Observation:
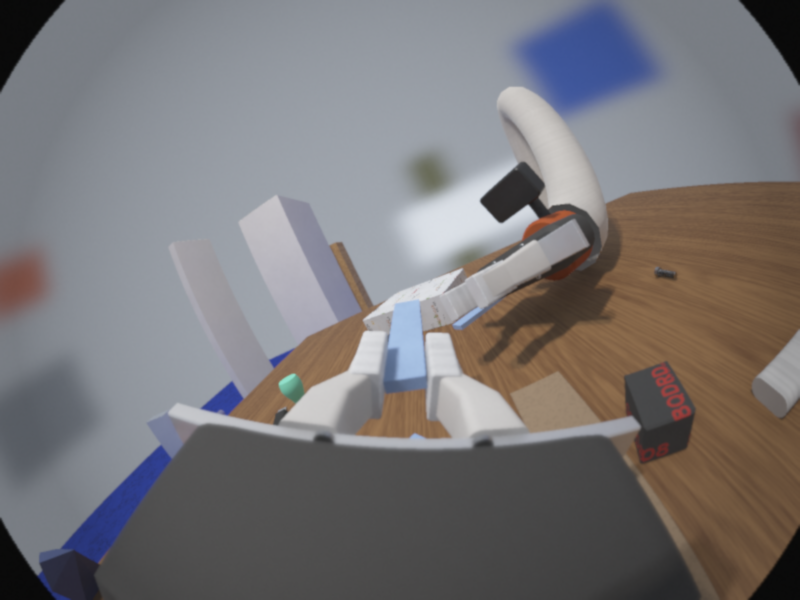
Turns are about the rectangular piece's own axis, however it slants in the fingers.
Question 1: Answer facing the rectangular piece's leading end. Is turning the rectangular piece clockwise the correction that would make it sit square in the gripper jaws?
no
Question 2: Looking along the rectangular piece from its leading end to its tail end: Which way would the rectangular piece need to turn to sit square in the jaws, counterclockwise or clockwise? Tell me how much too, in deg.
12° counterclockwise
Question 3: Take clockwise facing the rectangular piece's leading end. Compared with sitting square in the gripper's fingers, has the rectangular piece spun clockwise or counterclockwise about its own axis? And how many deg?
12° clockwise
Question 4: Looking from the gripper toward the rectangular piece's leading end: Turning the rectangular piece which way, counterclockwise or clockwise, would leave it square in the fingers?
clockwise
